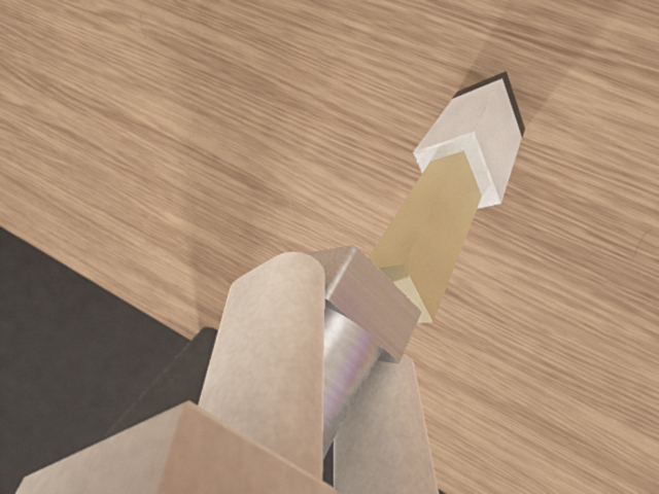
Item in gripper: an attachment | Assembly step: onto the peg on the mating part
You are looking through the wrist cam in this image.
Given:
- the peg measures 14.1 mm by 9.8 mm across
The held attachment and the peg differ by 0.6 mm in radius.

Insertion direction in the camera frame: [0.44, -0.57, 0.69]
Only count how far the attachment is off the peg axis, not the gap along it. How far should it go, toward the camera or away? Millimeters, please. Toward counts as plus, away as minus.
-6.7 mm
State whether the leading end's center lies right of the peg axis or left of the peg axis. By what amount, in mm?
6.5 mm left
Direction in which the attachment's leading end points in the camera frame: [0.46, -0.77, 0.44]
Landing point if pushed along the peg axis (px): [377, 257]
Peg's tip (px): [395, 296]
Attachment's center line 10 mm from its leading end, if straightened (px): [337, 321]
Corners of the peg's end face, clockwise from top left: [359, 271], [403, 264], [433, 322], [389, 324]
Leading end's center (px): [362, 281]
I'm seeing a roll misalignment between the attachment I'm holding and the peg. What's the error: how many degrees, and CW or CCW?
7.1° CCW
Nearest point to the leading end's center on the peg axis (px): [382, 321]
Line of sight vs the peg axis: 46.9°
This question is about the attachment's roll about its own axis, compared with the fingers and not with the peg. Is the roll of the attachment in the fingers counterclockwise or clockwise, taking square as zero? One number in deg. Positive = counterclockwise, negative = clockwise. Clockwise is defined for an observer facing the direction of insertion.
7.1
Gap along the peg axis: 7.0 mm
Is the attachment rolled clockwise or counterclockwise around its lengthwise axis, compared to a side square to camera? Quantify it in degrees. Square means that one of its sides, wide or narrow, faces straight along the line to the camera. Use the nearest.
34.0° clockwise
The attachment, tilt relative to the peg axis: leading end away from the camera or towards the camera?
Towards
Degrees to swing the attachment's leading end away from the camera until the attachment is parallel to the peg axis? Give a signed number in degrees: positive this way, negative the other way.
18.4
